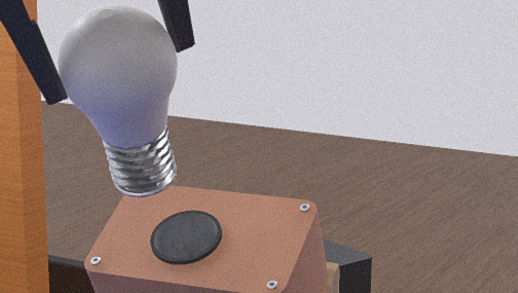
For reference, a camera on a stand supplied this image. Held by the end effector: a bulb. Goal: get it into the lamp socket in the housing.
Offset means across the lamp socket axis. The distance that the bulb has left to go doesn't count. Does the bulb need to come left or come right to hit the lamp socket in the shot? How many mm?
Right, 9 mm
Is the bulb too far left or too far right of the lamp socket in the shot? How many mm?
Left, 9 mm
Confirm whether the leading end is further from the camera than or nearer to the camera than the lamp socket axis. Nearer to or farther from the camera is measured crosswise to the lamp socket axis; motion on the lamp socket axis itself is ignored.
nearer
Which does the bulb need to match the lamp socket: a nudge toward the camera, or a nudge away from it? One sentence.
It needs a nudge away from the camera.
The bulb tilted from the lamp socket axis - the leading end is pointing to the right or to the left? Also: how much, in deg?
3.2° left
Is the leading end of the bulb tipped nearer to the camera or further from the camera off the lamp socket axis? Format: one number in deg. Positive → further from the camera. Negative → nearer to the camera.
-0.5
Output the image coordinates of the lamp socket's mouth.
x=185, y=235
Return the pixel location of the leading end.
x=145, y=177
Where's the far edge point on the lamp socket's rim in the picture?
x=179, y=215
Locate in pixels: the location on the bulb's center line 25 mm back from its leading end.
x=133, y=127
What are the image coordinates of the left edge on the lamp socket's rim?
x=154, y=244
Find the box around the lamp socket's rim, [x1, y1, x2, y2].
[154, 213, 217, 258]
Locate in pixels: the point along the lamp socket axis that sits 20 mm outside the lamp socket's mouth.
x=175, y=200
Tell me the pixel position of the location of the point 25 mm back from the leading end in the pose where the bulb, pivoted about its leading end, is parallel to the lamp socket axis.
x=129, y=128
